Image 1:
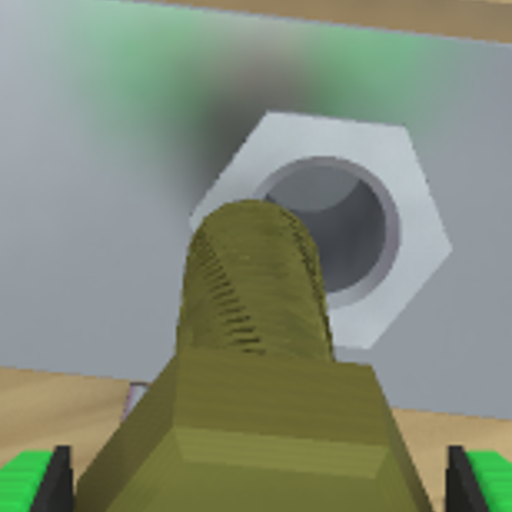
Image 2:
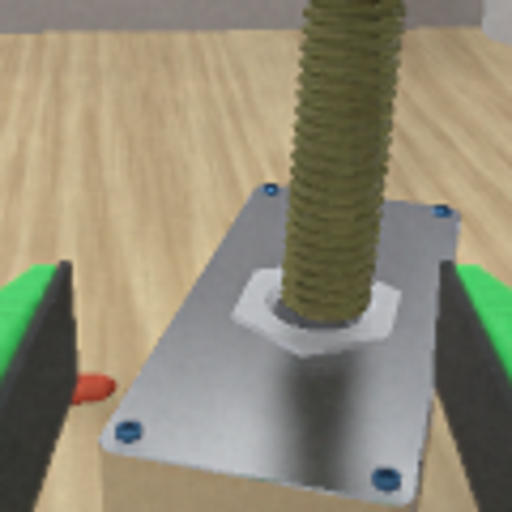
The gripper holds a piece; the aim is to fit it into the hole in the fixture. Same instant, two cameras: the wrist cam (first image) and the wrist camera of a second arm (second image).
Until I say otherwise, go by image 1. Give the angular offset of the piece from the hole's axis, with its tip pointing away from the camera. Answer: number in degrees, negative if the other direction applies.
-1
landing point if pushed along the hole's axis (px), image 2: [323, 327]
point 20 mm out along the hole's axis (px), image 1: [327, 278]
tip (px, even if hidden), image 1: [252, 261]
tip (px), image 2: [325, 300]
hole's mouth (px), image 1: [320, 235]
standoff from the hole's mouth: 7 mm
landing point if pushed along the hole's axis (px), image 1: [252, 247]

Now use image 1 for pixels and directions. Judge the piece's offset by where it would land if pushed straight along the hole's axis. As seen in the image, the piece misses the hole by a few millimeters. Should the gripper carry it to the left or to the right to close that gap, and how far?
To the right, 11 mm

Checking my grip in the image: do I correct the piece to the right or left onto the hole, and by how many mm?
Right, 11 mm

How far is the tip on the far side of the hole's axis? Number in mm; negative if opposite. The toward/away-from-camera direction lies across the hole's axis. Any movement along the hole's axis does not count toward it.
1

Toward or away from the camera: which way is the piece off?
Away from the camera
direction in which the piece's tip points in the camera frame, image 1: [-0.01, -0.46, 0.89]
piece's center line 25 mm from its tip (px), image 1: [253, 326]
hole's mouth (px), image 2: [318, 302]
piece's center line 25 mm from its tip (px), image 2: [336, 194]
